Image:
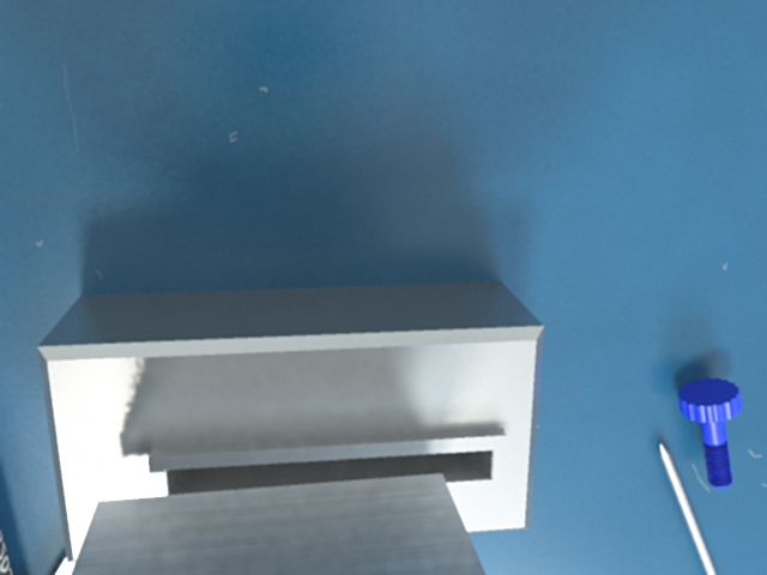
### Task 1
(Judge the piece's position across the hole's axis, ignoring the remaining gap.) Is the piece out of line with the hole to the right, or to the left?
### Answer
left

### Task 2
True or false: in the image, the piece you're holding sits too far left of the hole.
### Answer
True

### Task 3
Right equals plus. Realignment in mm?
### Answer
9.3 mm

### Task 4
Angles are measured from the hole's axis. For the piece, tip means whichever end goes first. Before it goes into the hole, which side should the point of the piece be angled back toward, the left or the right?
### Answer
It should be angled back toward the right.

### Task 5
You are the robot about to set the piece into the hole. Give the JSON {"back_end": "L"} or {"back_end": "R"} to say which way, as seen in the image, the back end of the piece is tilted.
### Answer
{"back_end": "R"}

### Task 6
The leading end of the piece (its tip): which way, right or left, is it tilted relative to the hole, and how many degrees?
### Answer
Left, 2°
